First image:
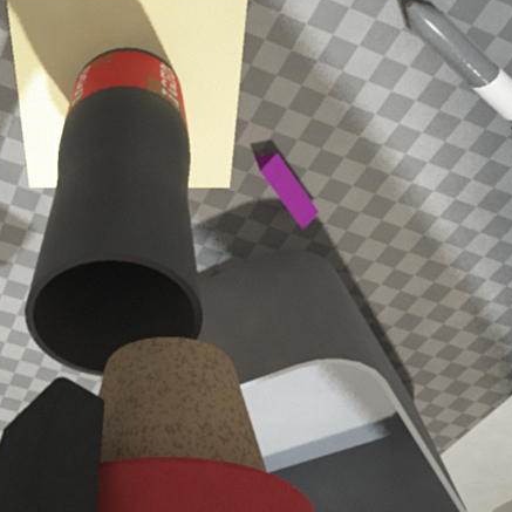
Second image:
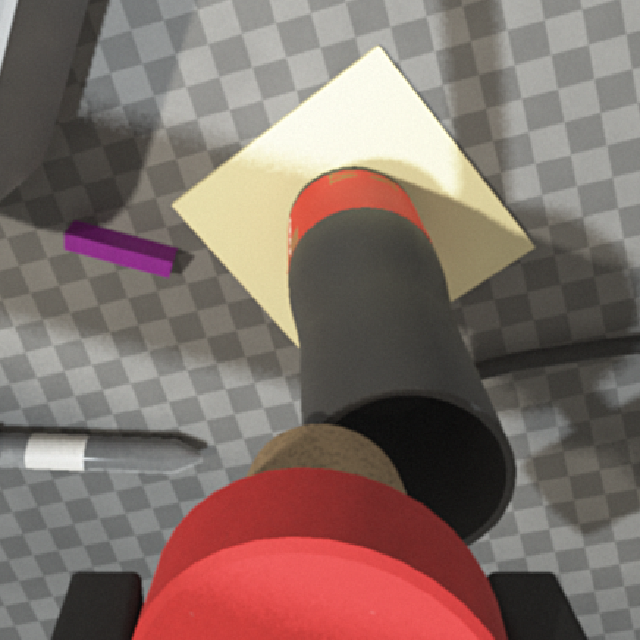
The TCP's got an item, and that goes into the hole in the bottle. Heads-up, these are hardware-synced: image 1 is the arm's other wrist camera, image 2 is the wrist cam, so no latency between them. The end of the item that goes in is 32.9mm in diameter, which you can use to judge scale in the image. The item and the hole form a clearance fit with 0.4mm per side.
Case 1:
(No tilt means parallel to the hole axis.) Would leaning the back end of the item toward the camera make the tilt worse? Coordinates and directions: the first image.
No
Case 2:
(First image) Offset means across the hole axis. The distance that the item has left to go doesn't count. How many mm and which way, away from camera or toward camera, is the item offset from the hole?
9.2 mm away from the camera.
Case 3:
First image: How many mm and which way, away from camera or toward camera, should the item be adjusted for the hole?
9.2 mm toward the camera.
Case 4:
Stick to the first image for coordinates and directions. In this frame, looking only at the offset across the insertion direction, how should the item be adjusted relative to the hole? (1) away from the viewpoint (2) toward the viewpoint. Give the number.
2
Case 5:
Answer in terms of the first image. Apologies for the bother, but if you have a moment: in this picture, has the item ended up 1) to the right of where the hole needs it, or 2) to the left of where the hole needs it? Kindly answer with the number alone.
1
